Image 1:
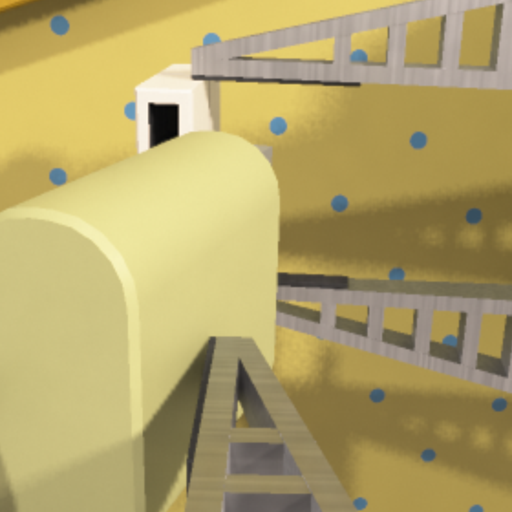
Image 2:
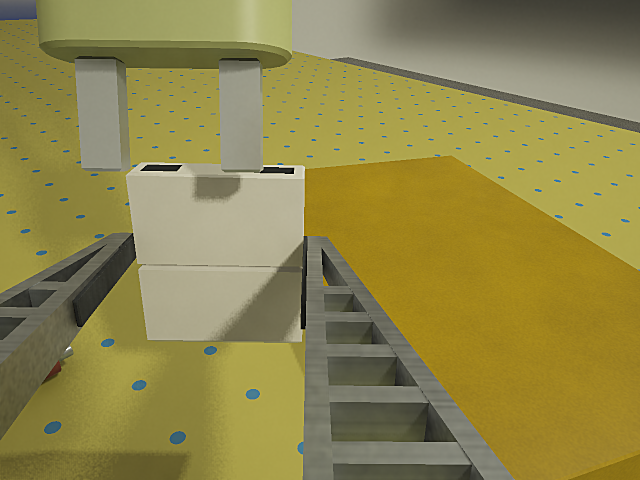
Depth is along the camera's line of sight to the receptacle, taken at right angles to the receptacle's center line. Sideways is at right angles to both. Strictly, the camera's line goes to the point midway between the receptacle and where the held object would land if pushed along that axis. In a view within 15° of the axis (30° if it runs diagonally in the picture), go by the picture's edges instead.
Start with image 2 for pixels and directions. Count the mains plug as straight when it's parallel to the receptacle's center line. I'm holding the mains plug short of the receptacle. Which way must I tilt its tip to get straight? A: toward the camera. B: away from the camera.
B
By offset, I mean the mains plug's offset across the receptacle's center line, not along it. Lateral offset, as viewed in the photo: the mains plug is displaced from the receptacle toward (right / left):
Left
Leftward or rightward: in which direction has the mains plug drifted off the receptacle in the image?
Leftward
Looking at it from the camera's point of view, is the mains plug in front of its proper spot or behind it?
front
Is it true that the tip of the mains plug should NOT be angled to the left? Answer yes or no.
yes
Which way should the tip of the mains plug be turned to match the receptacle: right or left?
Right
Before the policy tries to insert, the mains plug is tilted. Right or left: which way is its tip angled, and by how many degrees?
Left, 2 degrees
